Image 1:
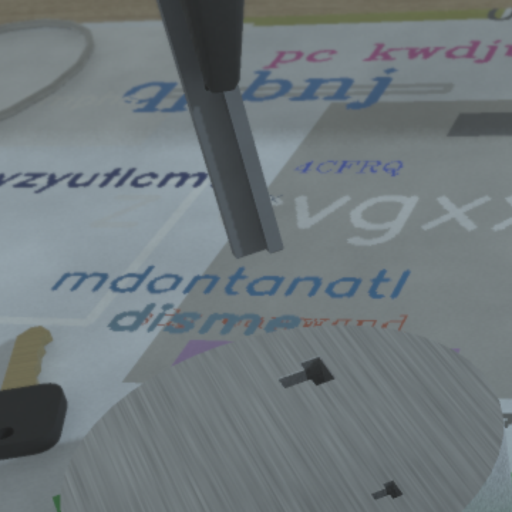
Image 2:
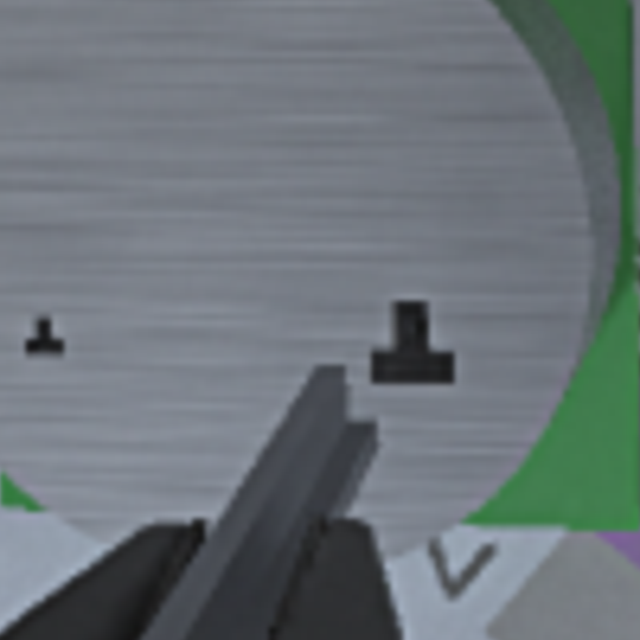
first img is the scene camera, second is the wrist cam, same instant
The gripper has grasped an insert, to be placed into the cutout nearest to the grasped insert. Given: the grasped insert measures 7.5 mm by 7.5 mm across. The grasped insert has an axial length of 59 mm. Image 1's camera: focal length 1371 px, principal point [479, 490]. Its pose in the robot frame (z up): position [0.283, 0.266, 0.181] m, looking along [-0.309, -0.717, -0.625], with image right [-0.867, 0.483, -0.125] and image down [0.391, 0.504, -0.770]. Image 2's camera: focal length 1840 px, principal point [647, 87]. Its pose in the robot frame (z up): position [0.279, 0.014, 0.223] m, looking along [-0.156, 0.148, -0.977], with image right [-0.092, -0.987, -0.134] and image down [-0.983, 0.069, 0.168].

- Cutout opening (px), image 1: [304, 375]
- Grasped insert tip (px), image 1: [256, 250]
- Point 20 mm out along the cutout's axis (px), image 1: [279, 277]
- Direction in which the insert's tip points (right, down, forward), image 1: [0.18, 0.82, 0.54]
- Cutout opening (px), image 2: [410, 343]
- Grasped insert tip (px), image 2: [334, 404]
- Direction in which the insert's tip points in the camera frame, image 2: [0.02, -0.16, 0.99]
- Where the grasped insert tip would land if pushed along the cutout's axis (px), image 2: [411, 318]
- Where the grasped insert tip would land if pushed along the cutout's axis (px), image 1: [289, 379]
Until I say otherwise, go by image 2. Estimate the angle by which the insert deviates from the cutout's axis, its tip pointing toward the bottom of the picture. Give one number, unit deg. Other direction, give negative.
0.6
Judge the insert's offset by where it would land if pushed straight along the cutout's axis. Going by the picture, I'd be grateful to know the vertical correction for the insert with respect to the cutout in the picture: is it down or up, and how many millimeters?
Down, 2.7 mm
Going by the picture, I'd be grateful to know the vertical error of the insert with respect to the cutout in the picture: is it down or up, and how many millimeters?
Up, 2.7 mm
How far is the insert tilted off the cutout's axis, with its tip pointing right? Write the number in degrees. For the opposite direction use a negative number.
-6.6
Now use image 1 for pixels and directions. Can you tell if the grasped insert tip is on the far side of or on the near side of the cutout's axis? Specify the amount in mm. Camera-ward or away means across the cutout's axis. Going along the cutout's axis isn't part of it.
0.3 mm to the near side
